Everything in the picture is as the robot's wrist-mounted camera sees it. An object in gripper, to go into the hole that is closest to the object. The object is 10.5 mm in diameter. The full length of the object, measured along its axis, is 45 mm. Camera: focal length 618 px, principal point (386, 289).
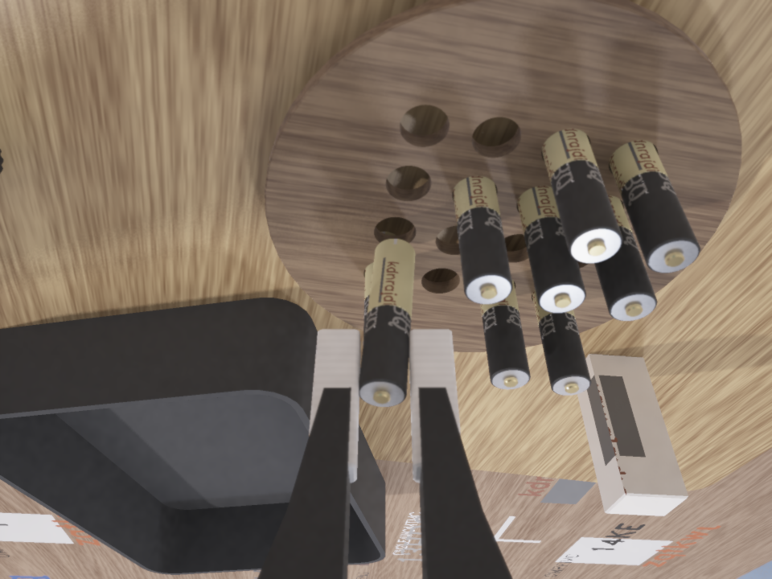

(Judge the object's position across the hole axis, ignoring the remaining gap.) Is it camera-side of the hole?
No.
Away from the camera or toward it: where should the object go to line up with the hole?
Toward it
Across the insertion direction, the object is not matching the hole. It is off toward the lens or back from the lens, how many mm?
Back from the lens, 1.0 mm.
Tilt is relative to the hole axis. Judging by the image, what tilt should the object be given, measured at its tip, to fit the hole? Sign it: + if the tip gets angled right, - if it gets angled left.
-4°
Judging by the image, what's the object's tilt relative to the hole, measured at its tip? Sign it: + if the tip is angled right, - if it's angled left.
4°
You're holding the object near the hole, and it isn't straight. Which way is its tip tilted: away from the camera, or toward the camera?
away
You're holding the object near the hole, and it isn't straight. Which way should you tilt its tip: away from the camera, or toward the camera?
toward
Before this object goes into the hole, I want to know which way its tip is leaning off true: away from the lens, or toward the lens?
Away from the lens
